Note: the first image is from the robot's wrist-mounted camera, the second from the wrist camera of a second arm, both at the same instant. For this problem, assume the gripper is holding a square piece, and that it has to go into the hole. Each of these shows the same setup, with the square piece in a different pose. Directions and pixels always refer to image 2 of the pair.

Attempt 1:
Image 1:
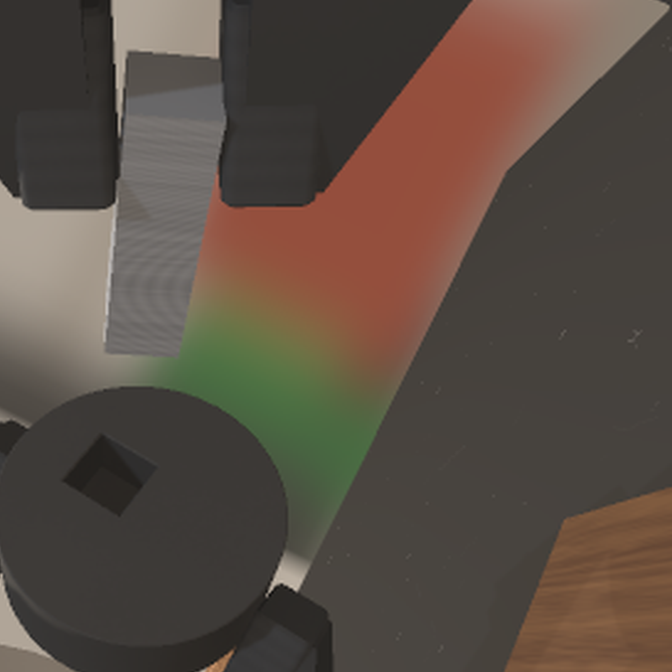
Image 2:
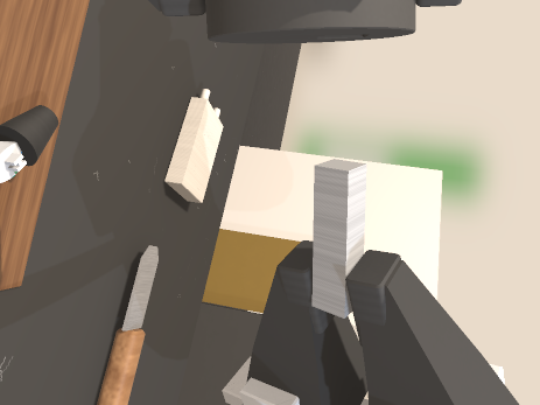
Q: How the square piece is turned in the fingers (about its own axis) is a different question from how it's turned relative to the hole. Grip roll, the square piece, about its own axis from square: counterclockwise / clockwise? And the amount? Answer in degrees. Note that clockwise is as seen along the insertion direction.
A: 0.2° counterclockwise
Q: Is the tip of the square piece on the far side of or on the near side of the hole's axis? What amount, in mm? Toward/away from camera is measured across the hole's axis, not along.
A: 4.6 mm to the far side
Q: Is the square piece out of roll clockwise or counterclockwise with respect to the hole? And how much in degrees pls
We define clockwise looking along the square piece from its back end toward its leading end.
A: 33.5° counterclockwise
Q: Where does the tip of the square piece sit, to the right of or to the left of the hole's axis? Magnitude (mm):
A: 0.7 mm left
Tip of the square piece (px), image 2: (340, 164)
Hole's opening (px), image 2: (341, 36)
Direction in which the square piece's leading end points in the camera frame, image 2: [0.01, -0.99, -0.14]

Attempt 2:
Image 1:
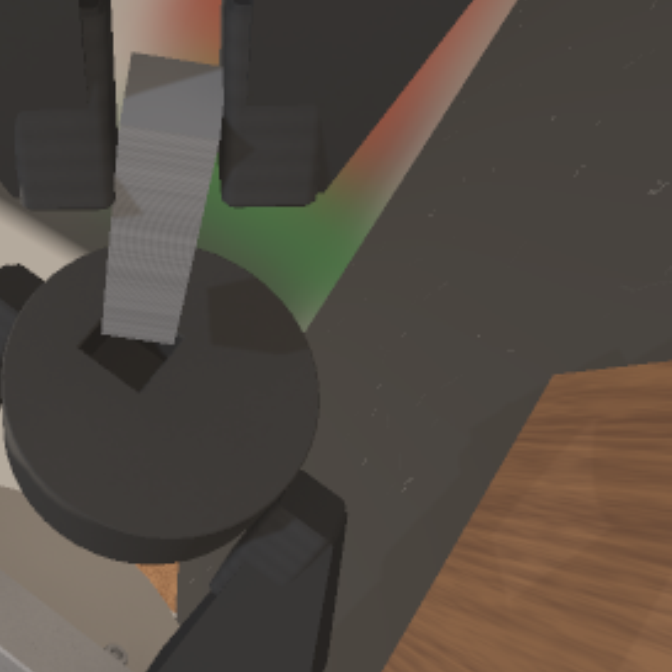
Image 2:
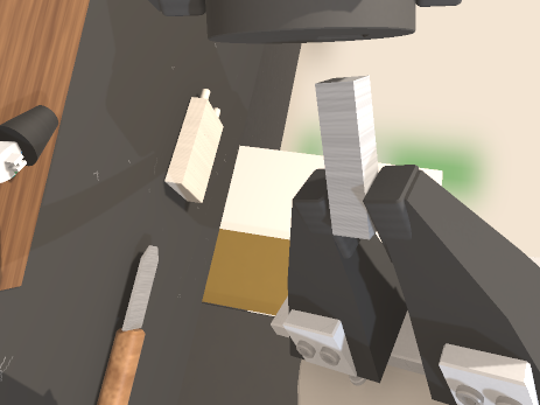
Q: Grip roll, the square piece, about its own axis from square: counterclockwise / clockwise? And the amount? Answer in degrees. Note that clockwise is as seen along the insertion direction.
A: 6.6° clockwise
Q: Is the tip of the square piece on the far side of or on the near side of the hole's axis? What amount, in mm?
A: 0.4 mm to the far side
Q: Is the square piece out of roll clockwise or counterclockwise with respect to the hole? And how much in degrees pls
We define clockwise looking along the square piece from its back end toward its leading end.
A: 29.0° counterclockwise
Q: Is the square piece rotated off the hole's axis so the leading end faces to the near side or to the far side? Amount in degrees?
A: 3.6° to the near side
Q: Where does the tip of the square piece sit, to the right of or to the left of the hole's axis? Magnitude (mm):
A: 0.0 mm
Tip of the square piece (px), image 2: (342, 79)
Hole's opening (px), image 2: (341, 36)
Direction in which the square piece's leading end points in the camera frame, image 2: [-0.13, -0.97, -0.18]

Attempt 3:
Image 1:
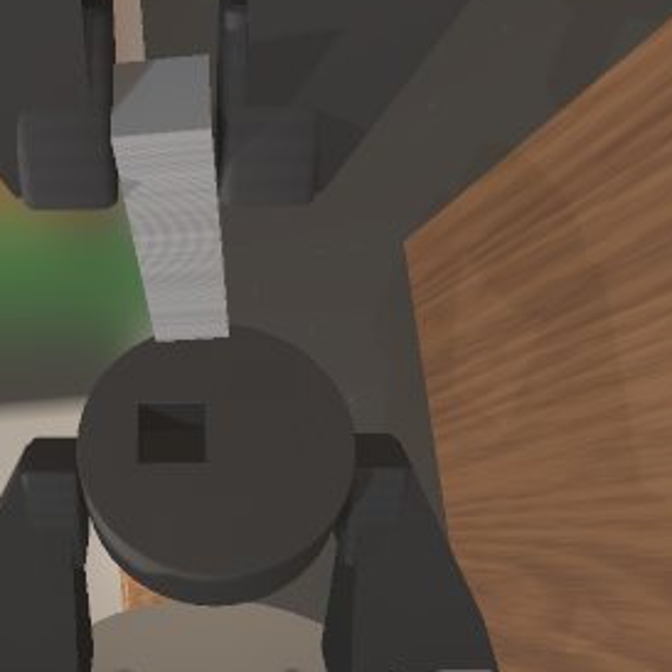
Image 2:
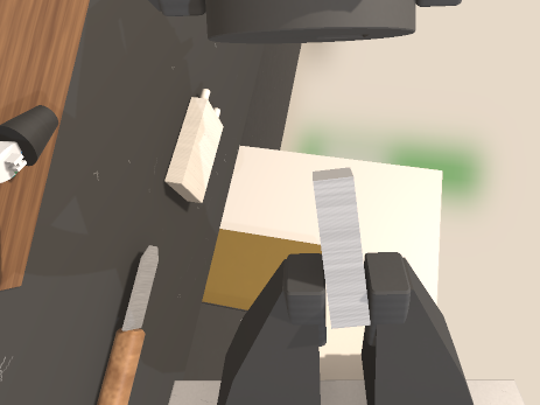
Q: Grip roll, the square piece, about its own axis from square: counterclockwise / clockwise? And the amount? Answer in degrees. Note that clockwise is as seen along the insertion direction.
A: 0.0°
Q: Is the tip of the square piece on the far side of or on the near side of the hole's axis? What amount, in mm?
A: 2.0 mm to the far side
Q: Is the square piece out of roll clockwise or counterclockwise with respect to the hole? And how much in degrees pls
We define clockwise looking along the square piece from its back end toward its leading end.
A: 0.0°
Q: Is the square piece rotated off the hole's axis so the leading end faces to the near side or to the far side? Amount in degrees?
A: 0.0°
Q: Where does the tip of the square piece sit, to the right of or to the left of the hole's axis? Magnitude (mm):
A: 2.7 mm left
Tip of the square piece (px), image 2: (332, 173)
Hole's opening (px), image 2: (341, 36)
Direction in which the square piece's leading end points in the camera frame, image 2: [-0.13, -0.98, -0.12]

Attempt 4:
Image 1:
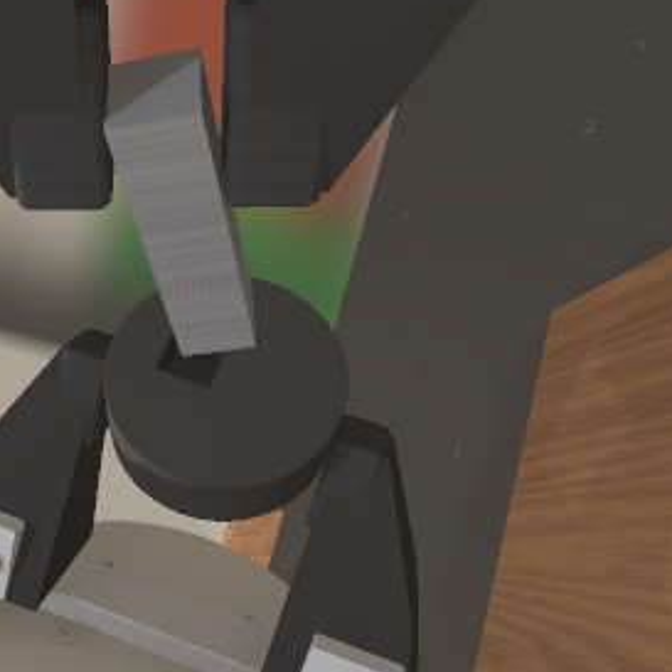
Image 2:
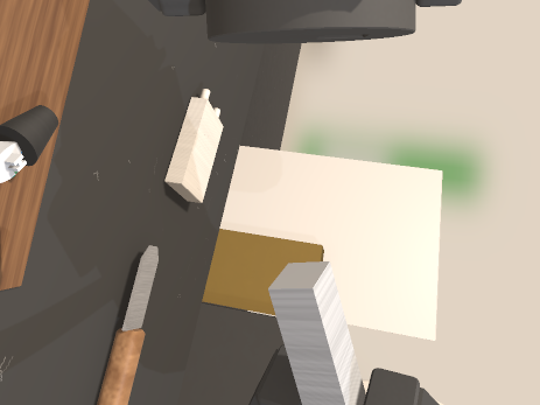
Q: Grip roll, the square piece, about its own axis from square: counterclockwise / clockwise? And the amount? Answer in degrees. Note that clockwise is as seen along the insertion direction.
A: 0.6° clockwise
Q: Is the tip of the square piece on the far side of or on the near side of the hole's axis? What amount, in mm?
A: 19.4 mm to the near side
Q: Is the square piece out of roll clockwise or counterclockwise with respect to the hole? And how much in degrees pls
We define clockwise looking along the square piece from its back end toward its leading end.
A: 22.1° counterclockwise
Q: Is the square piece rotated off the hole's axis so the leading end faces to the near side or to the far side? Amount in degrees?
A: 1.0° to the near side
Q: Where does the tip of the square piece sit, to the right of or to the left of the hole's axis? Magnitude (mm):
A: 9.4 mm left
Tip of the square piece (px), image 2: (299, 274)
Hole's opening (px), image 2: (341, 36)
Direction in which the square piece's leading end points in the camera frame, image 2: [-0.26, -0.96, -0.13]

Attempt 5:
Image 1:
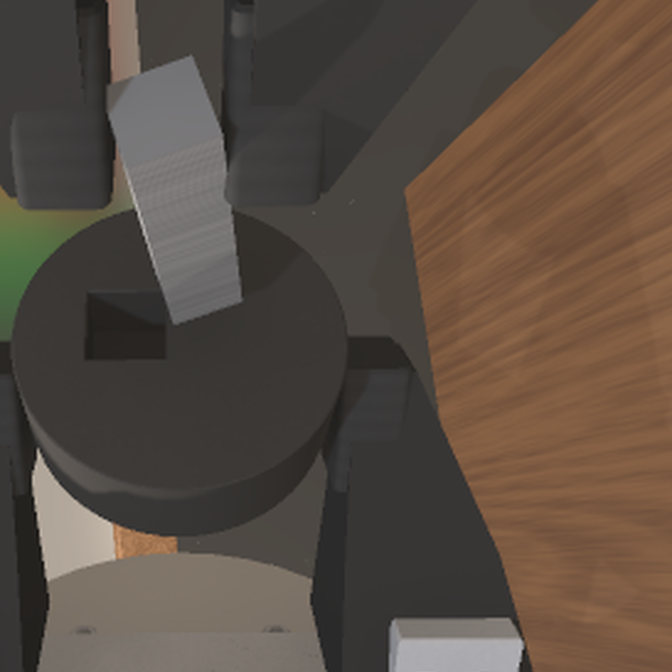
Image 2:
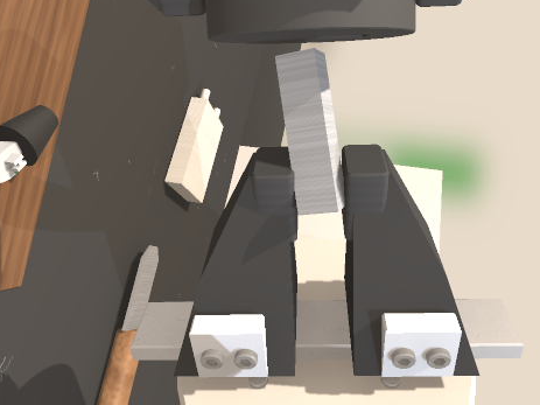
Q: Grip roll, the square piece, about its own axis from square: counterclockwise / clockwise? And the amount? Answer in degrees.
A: 16.5° counterclockwise
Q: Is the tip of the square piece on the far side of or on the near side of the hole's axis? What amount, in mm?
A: 3.6 mm to the far side
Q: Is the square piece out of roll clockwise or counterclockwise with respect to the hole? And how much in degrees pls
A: 16.0° counterclockwise
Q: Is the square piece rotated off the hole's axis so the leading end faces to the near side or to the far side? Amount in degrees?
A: 9.0° to the far side
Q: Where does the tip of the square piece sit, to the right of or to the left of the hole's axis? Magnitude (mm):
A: 9.0 mm left
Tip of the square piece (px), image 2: (300, 54)
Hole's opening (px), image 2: (341, 36)
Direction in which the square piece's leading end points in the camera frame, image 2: [-0.15, -0.99, 0.03]

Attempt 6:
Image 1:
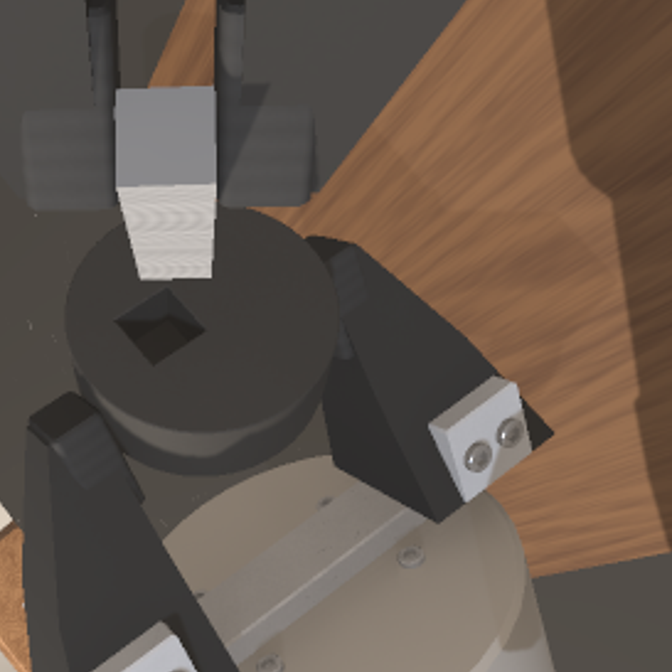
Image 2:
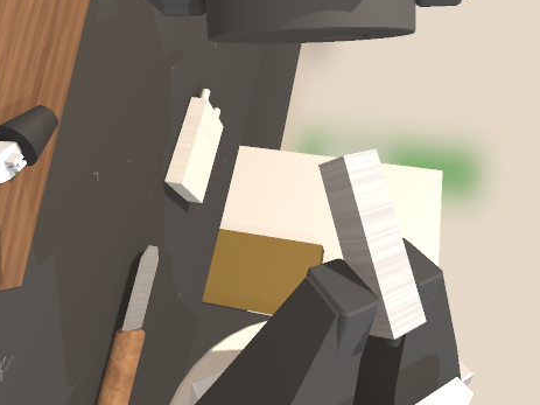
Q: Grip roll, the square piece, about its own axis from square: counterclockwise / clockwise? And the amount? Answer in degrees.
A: 0.4° counterclockwise
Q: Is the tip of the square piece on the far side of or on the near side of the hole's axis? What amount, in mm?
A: 4.6 mm to the near side
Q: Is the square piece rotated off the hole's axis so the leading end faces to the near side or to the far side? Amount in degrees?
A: 16.1° to the far side
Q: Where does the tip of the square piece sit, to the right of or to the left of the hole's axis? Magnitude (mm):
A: 0.6 mm right
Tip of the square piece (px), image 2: (346, 157)
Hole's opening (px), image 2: (341, 36)
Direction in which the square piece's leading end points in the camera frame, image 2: [-0.25, -0.95, 0.17]
